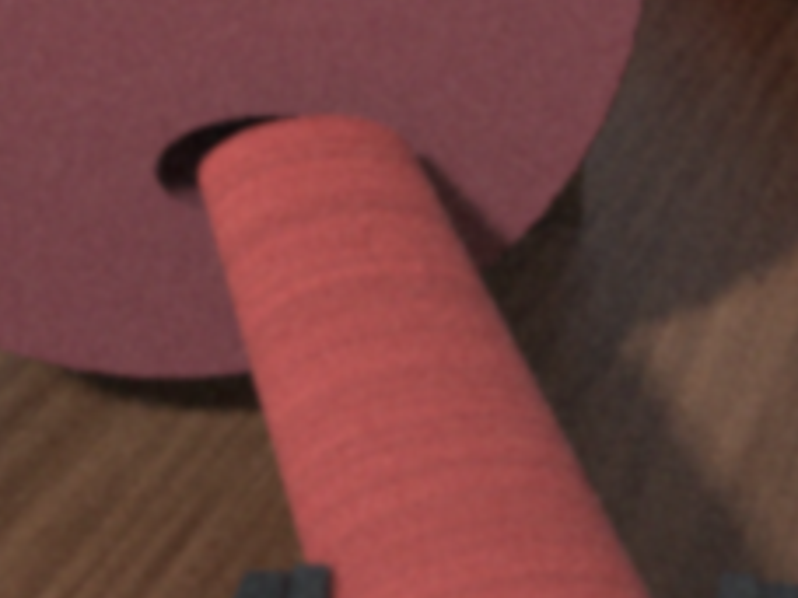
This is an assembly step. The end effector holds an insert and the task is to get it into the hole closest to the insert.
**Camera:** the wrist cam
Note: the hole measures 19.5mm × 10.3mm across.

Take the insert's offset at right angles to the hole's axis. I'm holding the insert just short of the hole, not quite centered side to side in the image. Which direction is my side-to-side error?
Rightward.

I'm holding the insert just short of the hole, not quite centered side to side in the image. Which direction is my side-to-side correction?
Leftward.

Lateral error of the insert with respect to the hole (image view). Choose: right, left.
Right

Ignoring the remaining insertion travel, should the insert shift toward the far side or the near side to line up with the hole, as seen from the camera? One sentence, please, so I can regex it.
It should shift toward the far side.

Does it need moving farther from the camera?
Yes.

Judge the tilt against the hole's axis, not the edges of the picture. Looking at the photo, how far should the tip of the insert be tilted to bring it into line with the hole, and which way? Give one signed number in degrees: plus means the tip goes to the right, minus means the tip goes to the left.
9°

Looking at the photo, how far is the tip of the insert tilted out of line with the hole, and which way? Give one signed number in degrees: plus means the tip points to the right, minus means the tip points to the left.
-9°

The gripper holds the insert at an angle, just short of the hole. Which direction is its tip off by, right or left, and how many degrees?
Left, 9 degrees
